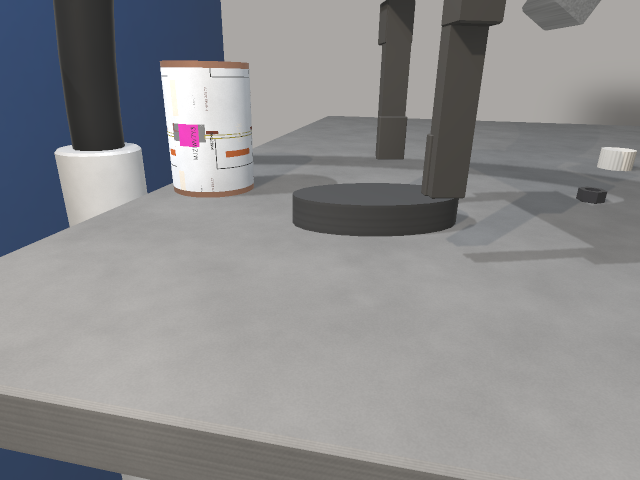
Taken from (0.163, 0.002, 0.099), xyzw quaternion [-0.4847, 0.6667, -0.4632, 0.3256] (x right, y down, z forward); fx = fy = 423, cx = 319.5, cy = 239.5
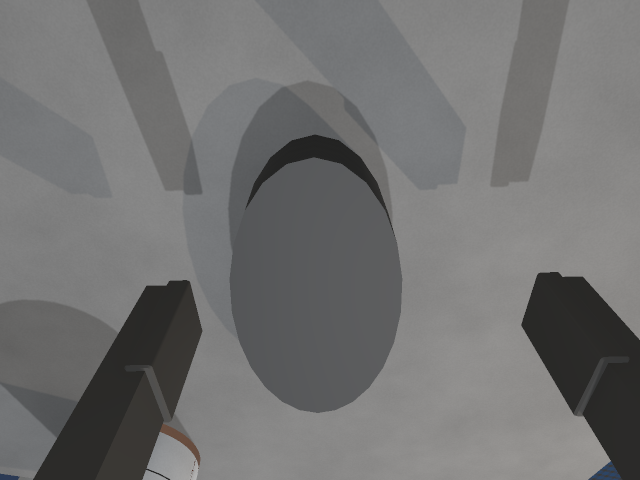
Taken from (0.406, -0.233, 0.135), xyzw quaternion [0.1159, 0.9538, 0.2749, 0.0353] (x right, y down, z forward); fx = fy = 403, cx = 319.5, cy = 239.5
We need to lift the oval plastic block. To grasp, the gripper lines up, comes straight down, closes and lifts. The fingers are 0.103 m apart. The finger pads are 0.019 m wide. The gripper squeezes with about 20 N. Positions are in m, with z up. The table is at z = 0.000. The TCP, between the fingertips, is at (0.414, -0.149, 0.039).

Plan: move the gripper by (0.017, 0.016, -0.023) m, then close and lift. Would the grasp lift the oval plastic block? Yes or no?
Yes

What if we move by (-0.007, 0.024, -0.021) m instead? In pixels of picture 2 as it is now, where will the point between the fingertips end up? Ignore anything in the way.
(386, 309)
